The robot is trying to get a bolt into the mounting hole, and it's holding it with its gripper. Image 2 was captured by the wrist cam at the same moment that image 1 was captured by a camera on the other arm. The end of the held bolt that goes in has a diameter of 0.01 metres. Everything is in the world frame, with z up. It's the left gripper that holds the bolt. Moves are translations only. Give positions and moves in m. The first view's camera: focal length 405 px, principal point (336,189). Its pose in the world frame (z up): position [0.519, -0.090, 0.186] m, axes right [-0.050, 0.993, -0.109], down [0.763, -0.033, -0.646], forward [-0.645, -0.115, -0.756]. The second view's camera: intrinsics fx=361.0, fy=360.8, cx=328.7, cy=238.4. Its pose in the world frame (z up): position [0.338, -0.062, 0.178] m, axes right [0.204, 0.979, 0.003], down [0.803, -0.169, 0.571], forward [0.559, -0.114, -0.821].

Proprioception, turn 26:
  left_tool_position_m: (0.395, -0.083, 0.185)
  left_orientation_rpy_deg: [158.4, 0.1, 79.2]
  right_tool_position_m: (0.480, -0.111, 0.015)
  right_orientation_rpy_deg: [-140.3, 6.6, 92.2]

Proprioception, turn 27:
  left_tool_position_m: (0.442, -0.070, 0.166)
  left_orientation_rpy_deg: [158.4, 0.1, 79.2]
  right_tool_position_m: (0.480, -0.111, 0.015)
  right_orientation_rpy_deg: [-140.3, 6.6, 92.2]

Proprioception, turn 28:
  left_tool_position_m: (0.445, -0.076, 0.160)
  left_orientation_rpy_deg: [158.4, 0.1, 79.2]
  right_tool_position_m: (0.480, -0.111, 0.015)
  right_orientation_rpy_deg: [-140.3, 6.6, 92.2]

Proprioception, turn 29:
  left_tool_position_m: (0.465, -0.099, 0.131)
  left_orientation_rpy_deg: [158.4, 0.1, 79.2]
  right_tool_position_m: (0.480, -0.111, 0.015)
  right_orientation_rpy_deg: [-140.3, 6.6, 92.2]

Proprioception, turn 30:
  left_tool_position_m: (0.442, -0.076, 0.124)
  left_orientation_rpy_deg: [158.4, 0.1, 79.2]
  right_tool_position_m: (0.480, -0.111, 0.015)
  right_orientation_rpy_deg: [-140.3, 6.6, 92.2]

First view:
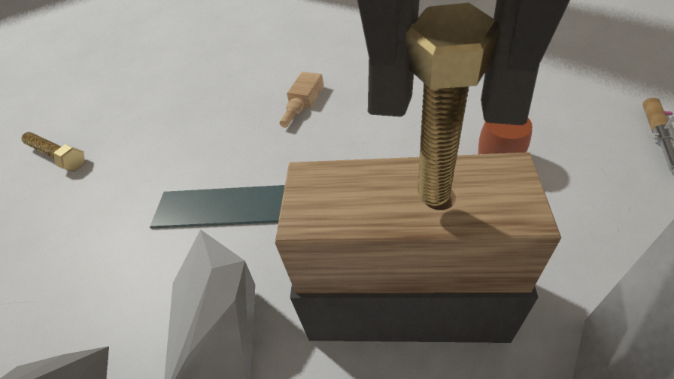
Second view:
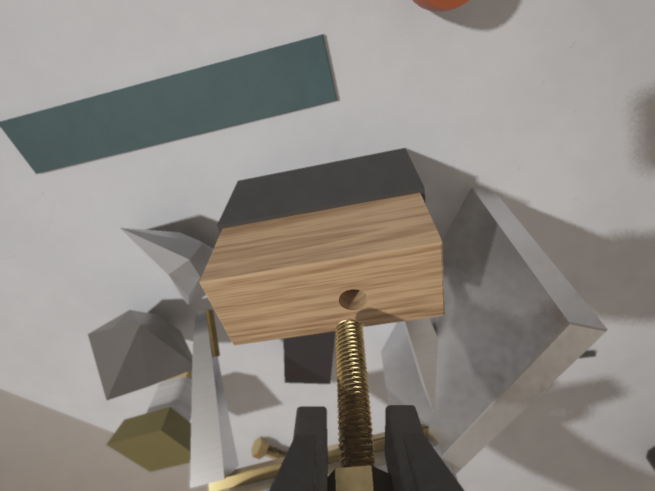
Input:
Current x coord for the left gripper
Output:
0.442

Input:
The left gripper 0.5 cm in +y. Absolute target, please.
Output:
(0.442, -0.071, 0.124)

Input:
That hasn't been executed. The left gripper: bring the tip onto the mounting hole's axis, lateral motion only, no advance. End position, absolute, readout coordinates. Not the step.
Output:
(0.437, -0.073, 0.124)
